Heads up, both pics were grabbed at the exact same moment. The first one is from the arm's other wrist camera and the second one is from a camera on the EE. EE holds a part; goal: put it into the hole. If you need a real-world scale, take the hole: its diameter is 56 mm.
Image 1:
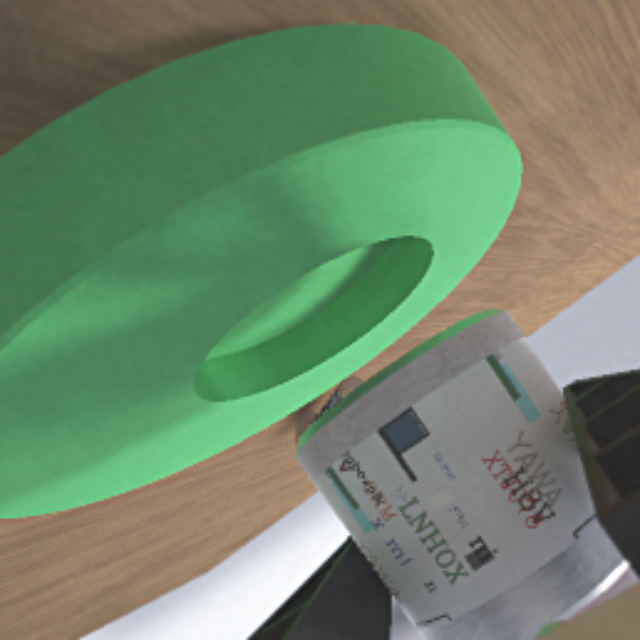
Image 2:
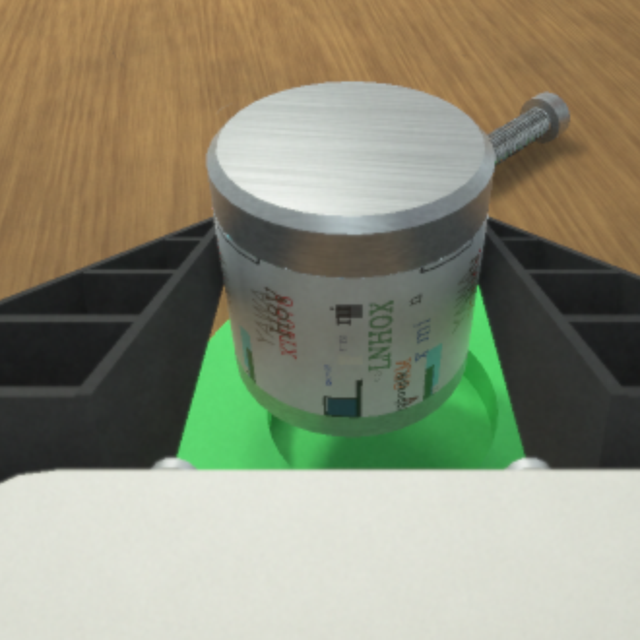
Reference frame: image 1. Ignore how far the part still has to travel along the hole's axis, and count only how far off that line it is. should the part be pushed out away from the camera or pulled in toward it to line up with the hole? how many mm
pushed out away from the camera, 1.4 mm
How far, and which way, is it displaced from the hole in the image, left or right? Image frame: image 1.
7.2 mm right
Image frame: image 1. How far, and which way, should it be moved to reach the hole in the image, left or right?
7.2 mm left
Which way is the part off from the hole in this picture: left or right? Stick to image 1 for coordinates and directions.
right
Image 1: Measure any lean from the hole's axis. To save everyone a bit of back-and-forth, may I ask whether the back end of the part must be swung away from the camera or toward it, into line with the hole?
Toward
